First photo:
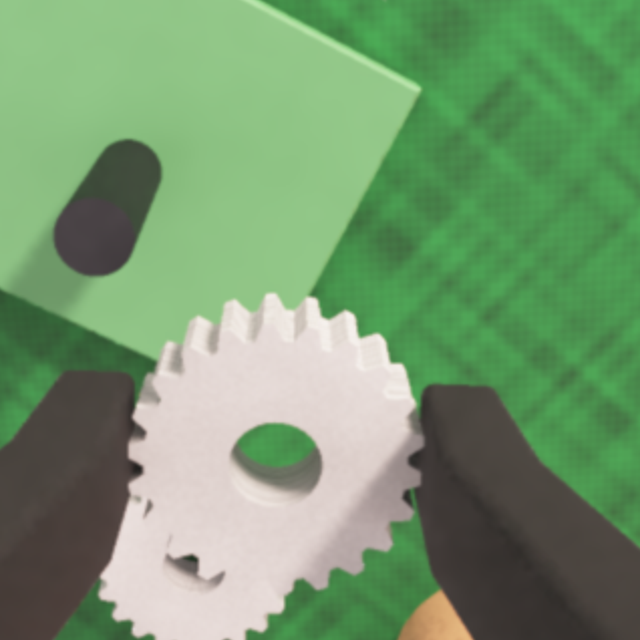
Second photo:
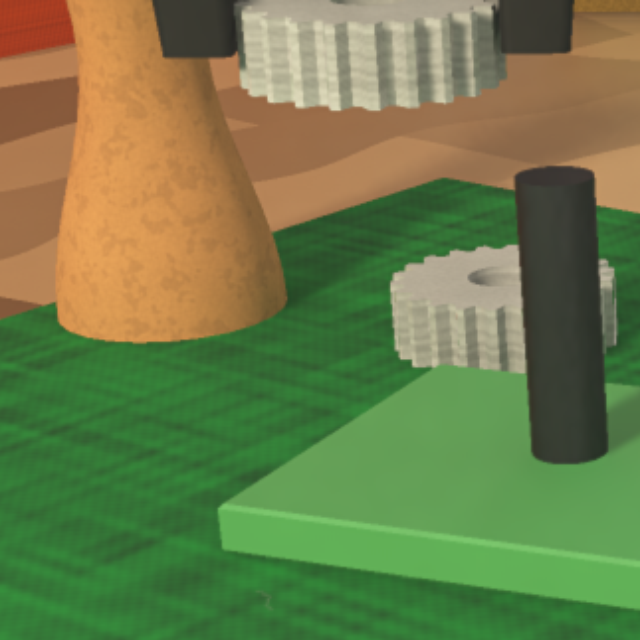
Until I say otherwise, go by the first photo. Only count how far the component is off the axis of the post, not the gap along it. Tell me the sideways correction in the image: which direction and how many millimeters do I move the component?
Left, 29.3 mm
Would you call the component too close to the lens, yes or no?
No
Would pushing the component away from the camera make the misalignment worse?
Yes
